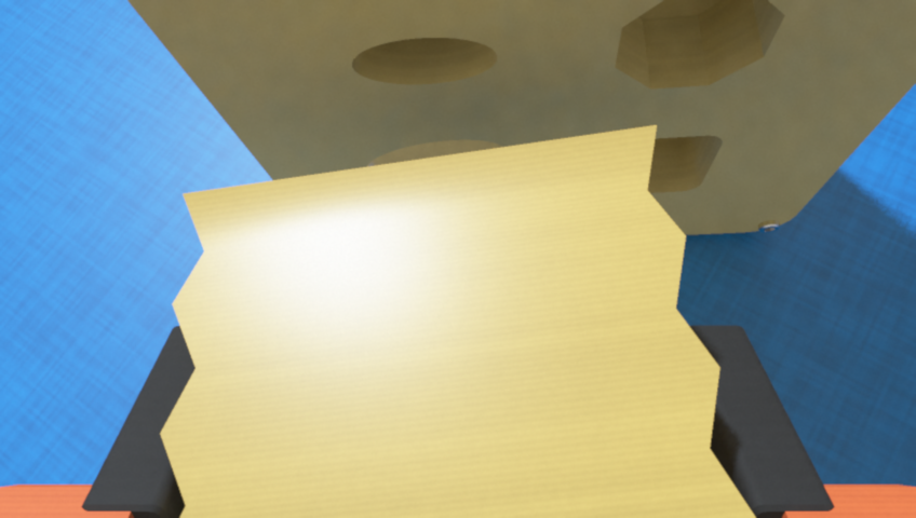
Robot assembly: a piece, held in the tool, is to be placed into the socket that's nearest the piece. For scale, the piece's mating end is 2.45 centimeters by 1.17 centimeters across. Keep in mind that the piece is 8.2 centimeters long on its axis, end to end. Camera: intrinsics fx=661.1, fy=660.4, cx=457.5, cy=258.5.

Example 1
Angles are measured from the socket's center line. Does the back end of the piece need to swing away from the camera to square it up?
Yes
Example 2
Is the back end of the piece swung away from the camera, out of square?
No
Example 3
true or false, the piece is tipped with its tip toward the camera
false
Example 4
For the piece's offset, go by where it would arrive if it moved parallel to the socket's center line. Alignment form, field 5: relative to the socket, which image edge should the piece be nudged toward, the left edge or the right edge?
Left edge
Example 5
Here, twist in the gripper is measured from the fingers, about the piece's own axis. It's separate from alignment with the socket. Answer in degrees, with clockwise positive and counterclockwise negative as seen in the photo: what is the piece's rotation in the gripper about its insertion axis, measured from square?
-7°
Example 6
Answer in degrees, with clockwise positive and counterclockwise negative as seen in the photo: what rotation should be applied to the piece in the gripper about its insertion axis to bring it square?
+7°
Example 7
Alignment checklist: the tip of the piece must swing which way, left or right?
right
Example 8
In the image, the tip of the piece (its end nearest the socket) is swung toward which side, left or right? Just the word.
left
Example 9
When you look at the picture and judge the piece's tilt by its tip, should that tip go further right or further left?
The tip should go further right.
